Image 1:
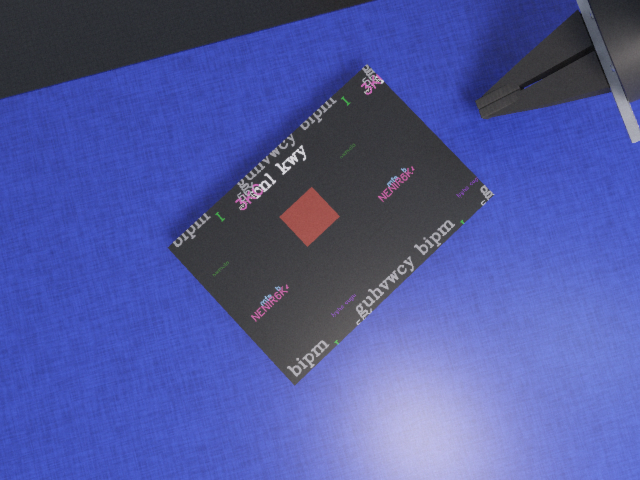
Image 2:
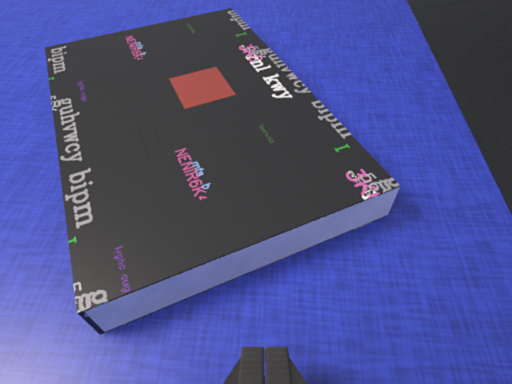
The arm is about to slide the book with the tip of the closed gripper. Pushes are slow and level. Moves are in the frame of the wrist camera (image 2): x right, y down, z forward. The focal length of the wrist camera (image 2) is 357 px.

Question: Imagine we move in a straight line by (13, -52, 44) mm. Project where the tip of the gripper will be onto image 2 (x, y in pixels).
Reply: (291, 199)

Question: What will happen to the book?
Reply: It slides, and turns counterclockwise by about 10° (seen from above).

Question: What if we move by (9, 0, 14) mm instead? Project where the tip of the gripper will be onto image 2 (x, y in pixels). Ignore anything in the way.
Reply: (288, 347)
